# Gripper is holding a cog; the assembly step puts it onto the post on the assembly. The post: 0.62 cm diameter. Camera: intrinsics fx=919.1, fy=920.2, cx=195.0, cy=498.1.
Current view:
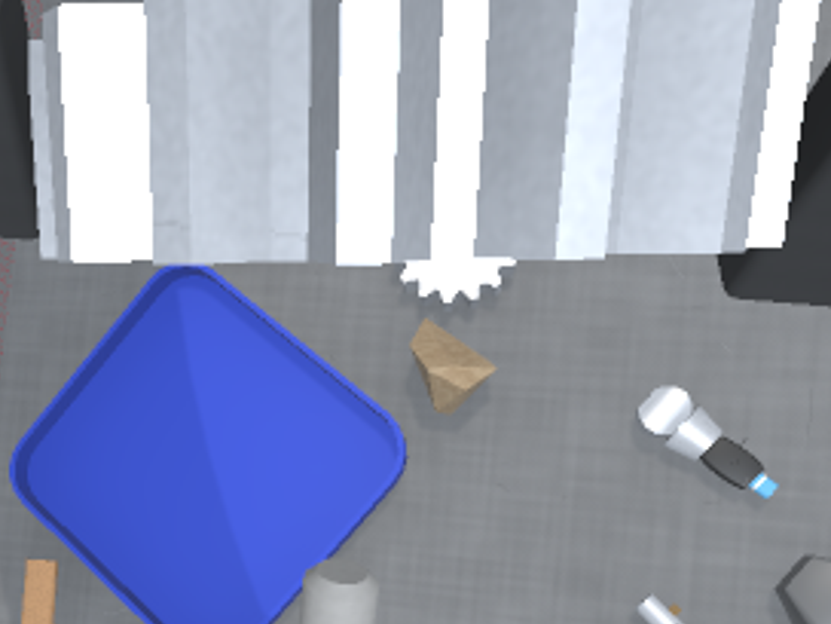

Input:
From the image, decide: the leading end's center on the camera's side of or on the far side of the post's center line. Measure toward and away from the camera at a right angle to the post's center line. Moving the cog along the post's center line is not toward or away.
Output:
Far side
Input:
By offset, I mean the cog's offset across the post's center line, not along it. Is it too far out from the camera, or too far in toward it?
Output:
Too far out from the camera, 4.8 mm.
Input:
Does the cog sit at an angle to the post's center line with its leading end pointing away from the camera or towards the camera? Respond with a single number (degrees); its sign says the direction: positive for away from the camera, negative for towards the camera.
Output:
-9
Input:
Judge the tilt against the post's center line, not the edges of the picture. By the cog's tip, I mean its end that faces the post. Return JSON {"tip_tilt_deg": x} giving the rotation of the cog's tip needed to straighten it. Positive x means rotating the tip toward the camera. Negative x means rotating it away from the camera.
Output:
{"tip_tilt_deg": -9}
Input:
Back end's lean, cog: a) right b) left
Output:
b
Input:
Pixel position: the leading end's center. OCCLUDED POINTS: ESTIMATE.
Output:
(383, 248)
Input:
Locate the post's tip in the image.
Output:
(342, 571)
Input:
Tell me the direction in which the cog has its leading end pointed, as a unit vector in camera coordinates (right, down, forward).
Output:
[0.02, 0.96, 0.29]
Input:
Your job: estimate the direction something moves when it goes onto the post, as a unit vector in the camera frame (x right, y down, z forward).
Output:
[-0.04, 0.90, 0.44]
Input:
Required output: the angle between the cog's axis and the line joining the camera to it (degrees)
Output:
88
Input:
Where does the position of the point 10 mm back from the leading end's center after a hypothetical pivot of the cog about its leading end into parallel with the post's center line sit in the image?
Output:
(401, 102)
